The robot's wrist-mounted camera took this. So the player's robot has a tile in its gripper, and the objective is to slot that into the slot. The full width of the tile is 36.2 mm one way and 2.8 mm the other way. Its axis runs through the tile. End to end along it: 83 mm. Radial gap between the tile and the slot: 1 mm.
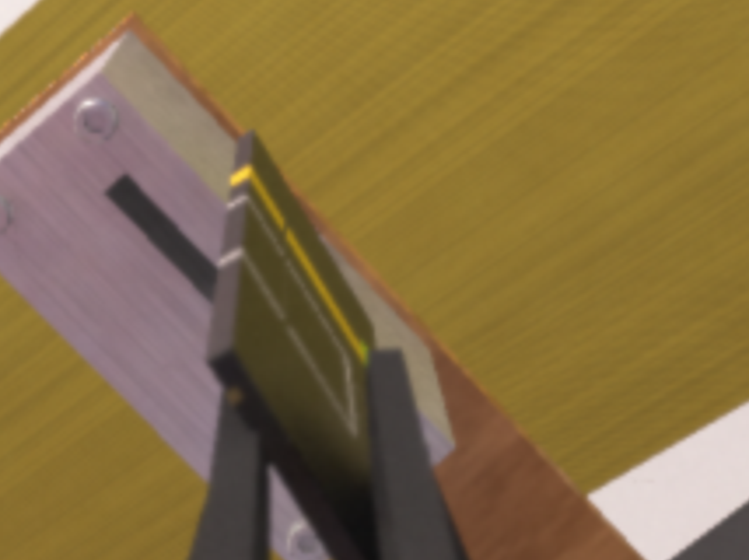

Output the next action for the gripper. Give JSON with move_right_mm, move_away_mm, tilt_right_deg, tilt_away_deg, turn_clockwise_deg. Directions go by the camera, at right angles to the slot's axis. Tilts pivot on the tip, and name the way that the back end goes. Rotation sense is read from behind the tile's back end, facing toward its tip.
{"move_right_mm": -16.6, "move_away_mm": 10.1, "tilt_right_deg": 0, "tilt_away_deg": 0, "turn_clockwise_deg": -11}
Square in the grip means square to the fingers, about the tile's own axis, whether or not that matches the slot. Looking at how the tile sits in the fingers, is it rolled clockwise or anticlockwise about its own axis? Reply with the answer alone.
anticlockwise
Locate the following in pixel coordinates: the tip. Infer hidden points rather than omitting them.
[306, 231]
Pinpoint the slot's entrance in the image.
[196, 267]
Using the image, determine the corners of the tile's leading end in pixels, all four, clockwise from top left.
[237, 137], [253, 128], [373, 323], [357, 332]
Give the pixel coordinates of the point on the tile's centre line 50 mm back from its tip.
[313, 366]
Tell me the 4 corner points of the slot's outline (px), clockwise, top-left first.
[103, 192], [125, 172], [287, 341], [265, 361]
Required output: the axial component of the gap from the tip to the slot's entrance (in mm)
10 mm
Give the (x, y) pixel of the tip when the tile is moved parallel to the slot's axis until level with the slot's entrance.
[305, 213]
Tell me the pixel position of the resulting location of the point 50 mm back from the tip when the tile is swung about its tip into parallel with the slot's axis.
[313, 366]
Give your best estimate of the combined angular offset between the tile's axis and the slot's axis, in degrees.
0 degrees
